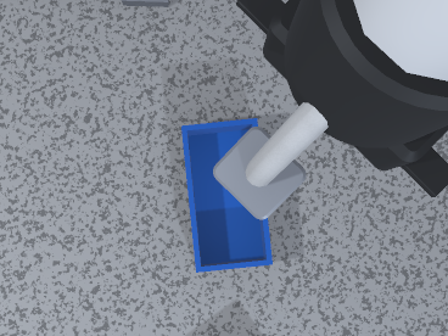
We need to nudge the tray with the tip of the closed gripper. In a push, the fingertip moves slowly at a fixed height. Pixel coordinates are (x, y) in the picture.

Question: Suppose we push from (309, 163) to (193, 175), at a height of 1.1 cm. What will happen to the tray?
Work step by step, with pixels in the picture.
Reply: In the picture, it goes mostly left.
The center of mass is at (226, 196).
The push's line passes above the center of mass.
Pushing left, above the center of mass, turns it counterclockwise.
Answer: It slides, and turns counterclockwise by about 50° (seen from above).
